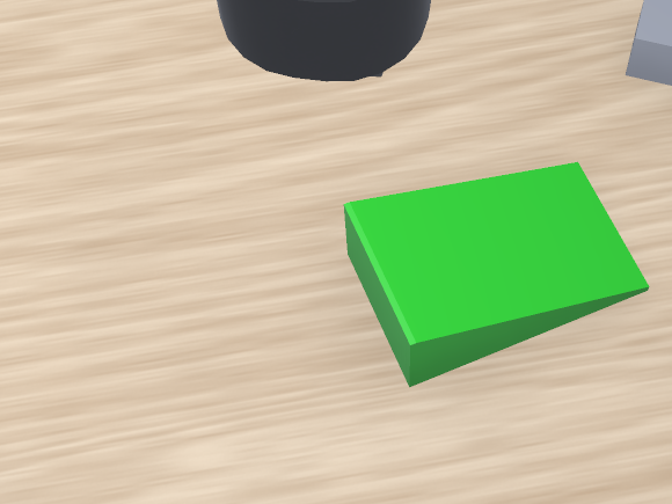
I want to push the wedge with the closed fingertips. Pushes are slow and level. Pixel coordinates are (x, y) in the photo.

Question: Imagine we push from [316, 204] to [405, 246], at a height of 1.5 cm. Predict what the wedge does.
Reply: It slides, and turns counterclockwise by about 10° (seen from above).
